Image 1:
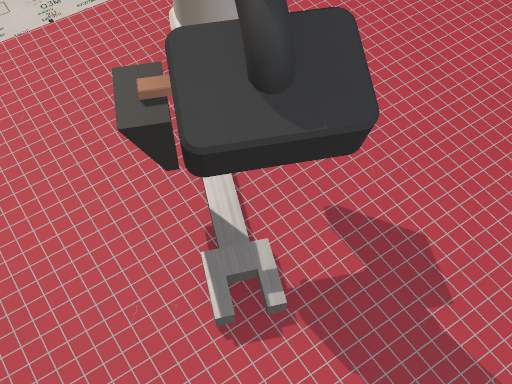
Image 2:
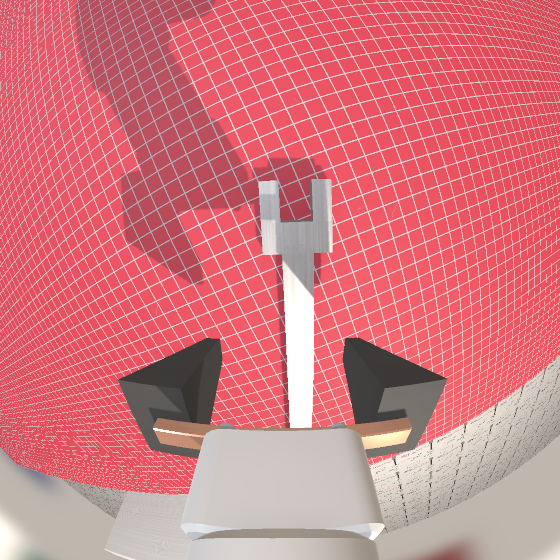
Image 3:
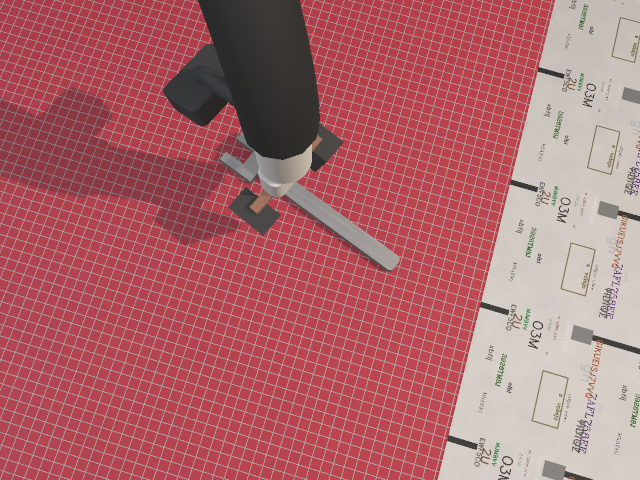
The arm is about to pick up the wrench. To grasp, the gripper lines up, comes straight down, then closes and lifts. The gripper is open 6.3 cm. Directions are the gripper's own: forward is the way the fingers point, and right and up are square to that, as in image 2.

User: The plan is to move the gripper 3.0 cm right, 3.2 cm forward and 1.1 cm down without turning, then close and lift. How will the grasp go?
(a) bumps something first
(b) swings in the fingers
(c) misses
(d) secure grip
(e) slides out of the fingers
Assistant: d
